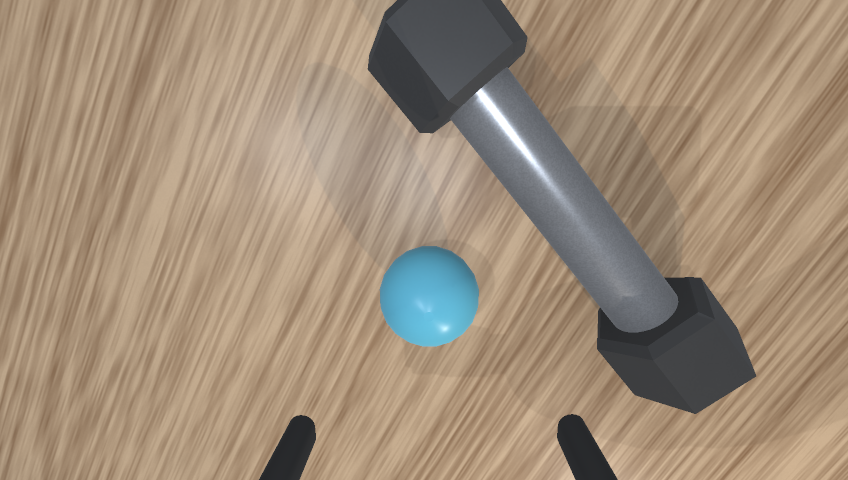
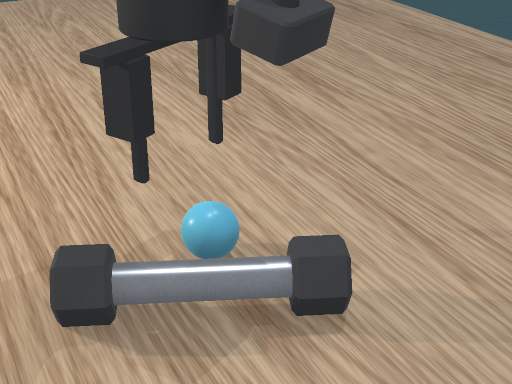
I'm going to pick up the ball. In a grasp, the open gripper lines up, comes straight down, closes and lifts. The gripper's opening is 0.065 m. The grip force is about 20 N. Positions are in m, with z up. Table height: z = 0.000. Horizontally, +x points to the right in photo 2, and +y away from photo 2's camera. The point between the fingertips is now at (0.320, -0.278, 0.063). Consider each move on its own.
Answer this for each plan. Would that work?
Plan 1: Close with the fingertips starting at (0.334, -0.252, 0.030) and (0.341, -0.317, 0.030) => No.
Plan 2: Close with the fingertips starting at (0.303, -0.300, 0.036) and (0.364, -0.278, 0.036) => No.
